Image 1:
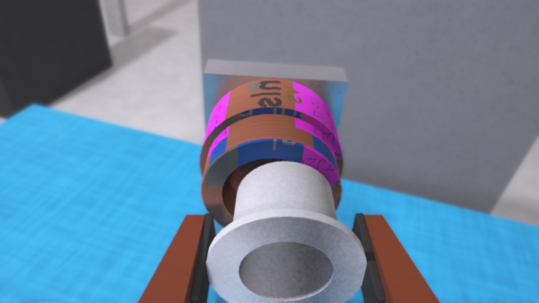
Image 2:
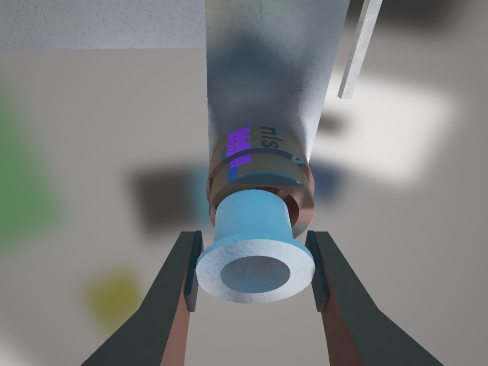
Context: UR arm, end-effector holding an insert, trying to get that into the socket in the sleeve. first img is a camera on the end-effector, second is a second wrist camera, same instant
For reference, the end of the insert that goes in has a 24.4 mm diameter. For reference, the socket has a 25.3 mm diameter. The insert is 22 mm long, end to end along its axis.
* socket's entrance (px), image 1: (271, 196)
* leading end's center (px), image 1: (284, 199)
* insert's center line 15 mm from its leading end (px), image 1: (285, 245)
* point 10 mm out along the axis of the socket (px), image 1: (271, 227)
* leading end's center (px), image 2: (251, 216)
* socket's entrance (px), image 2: (261, 215)
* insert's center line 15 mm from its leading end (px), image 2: (254, 253)
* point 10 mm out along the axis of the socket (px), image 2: (263, 238)
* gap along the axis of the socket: 1 mm
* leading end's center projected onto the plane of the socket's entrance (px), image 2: (251, 214)
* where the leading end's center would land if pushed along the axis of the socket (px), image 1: (284, 197)

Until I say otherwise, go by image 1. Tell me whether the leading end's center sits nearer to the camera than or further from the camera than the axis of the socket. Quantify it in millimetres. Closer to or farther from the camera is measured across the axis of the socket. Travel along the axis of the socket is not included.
0 mm

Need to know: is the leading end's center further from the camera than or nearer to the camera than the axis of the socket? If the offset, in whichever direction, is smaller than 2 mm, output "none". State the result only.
none

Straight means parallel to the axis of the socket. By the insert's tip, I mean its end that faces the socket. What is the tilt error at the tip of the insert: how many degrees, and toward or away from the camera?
2° away from the camera

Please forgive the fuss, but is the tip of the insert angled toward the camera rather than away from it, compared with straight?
No

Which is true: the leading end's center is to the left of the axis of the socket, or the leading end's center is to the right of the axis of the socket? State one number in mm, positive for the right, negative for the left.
3

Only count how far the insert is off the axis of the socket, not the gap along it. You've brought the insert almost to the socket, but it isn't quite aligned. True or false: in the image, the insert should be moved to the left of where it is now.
True

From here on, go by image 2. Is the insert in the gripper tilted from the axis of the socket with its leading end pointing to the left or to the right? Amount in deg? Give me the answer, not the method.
left, 1°

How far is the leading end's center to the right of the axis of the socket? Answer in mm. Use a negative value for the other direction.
-3

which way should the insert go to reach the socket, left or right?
right
